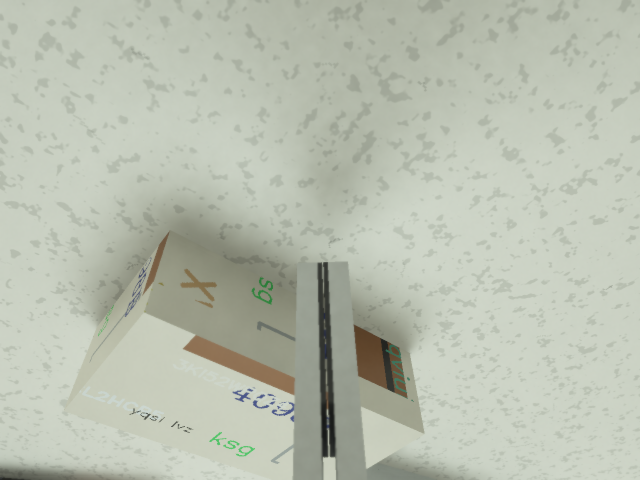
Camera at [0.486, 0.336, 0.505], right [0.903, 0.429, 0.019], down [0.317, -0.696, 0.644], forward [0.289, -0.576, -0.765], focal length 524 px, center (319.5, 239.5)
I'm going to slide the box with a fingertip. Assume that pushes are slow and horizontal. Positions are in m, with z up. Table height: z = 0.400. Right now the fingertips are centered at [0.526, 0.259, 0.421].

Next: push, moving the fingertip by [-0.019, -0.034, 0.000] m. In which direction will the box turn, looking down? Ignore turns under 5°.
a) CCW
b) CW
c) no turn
a
